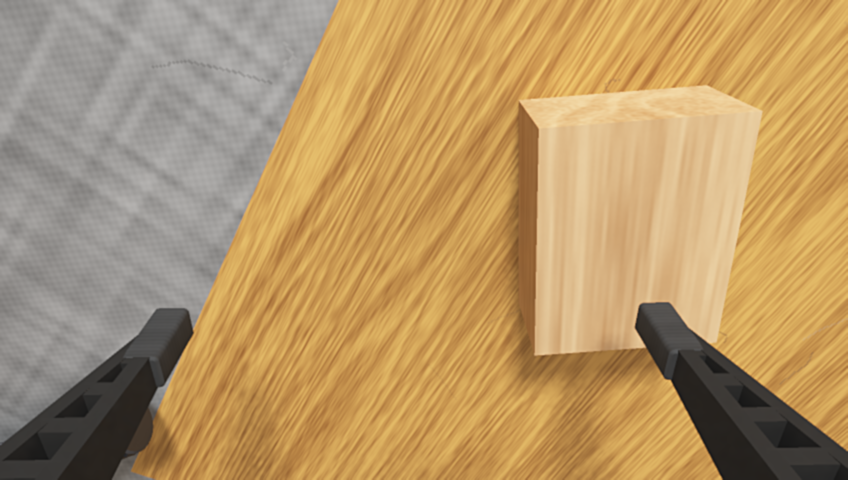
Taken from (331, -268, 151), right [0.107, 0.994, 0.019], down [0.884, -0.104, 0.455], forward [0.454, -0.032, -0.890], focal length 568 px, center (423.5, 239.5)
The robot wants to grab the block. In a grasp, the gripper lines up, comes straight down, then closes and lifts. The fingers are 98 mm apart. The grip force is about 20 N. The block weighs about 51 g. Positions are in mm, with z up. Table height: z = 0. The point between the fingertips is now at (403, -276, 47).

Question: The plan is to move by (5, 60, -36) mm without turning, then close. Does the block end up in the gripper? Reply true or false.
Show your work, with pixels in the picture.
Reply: Open fingertips: (454, 237) and (804, 234)
Their height above the table: 11 mm
Way in: clear.
The fingers overlap it by 16 mm from their tips.
Width at the pads: 49 mm
Once gripped, the pads press on it about 5° from head-on.
Weight: about 51 g
Center of mass: (618, 223), 5 mm horizontally from the middle of where it's gripped
The pads can hold that.
Answer: true

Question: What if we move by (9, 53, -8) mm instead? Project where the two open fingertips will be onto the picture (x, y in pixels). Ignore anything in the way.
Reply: (436, 308) and (846, 303)

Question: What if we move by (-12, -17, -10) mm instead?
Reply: (119, 259) and (551, 254)
